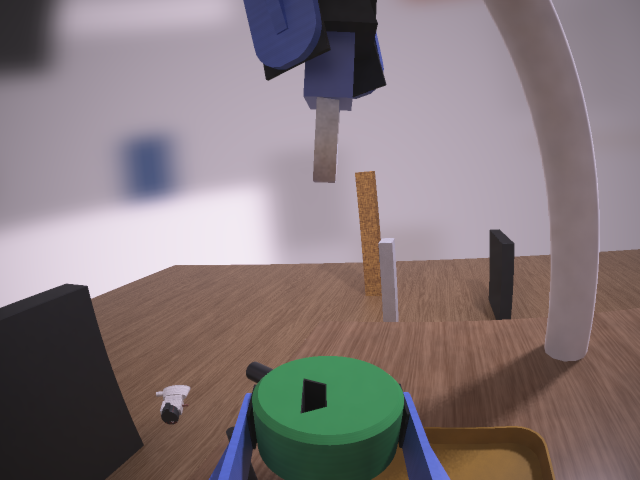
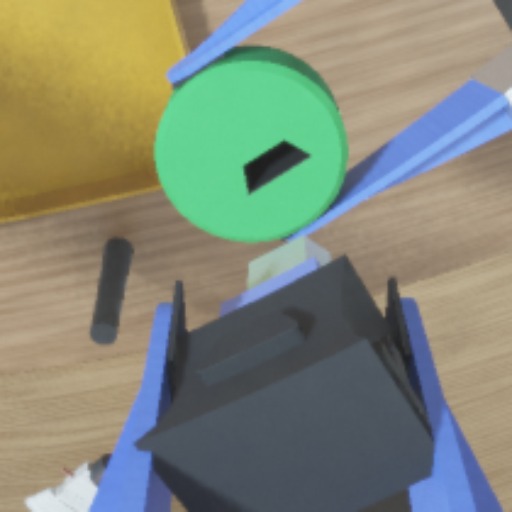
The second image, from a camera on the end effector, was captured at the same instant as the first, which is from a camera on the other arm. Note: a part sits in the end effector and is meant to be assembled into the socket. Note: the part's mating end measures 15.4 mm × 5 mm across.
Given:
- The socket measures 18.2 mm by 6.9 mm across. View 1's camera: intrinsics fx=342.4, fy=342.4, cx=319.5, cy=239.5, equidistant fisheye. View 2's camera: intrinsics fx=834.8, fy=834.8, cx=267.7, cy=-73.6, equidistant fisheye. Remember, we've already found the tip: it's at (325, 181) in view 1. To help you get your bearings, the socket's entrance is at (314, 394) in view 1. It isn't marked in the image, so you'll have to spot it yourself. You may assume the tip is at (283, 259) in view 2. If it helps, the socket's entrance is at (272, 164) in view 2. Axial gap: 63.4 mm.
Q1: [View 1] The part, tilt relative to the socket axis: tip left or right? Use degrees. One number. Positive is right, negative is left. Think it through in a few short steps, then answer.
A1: Tip at (325, 181)
30 mm back along its center line: (331, 65)
If it were straight, that would be at (325, 65)
The difference has a component of 5.6 px right
At about 3.98 px/mm, that's 5.6 / 3.98 = 1.4 mm
Its back end leans asin(1.4 / 30) = 3° that way, so its tip points left
Final answer: -3
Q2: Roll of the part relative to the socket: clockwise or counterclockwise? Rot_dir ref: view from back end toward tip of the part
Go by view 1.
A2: clockwise
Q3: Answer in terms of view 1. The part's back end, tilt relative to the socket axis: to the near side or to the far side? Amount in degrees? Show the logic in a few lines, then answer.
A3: If it were straight, the part would be seen about 90° from end-on
It's seen about 89° from end-on
Its back end leans 90 - 89 = 1° to the near side, so its tip points to the far side
Final answer: near side, 1°
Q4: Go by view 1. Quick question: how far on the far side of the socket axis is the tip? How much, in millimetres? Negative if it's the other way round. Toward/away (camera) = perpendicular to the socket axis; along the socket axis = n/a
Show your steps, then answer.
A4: View 1: tip at (325, 181), socket at (314, 394)
View 2: tip at (283, 259), socket at (272, 164)
Let g be the gap along the axis, d the offset away from view 1's camera, and s the offset to the right in view 1
s ≈ 3.2 mm
In view 1 it looks 49.5 mm out along the axis: 0.81 g + 0.58 d - 0.01 s = 49.5
In view 2 it looks 1.3 mm across the axis (right is positive): -0.85 d - 0.52 s = 1.3
Solving: g = 63.6 mm, d = -3.5 mm
Final answer: -3.5
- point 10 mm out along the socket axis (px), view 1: (314, 367)
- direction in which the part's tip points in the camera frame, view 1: [-0.05, 0.98, 0.19]
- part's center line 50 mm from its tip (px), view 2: (291, 416)
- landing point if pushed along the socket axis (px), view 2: (276, 147)
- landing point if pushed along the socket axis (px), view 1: (324, 401)
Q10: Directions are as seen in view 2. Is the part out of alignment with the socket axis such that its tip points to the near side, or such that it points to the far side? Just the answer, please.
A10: far side
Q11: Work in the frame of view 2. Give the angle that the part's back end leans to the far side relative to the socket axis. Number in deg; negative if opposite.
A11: -3
